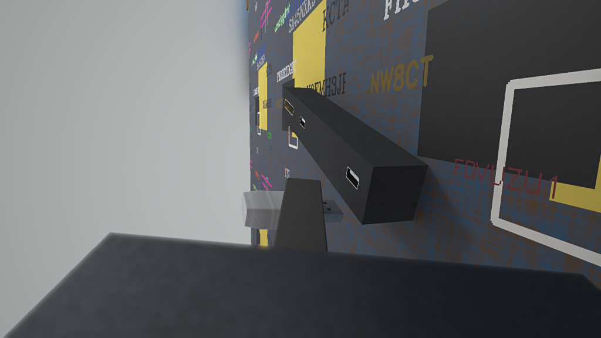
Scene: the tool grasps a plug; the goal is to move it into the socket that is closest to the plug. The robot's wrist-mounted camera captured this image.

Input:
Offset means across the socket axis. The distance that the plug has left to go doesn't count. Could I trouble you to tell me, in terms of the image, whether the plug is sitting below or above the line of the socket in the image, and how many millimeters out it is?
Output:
Below, 14.3 mm

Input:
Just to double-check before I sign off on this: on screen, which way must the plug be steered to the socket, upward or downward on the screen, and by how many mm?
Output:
Upward, 14.3 mm

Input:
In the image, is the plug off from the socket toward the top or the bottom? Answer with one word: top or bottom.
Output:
bottom

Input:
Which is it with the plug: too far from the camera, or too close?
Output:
Too far from the camera, 3.5 mm.

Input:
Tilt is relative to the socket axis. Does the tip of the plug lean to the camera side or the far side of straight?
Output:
It leans to the far side, by 3.9°.

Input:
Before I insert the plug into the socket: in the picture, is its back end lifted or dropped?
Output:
Lifted
